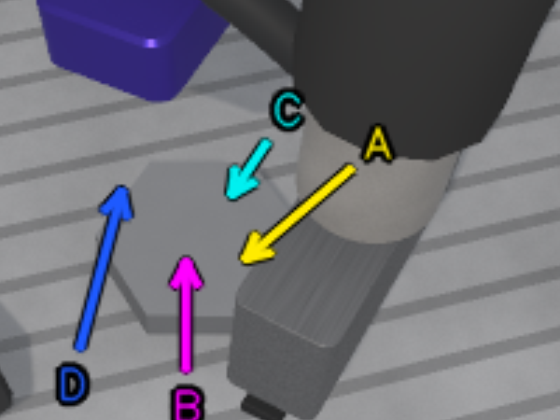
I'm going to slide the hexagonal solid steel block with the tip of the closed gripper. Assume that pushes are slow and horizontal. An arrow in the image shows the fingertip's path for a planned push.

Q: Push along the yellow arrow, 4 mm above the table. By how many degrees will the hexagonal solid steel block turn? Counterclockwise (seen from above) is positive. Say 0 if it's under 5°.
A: -21
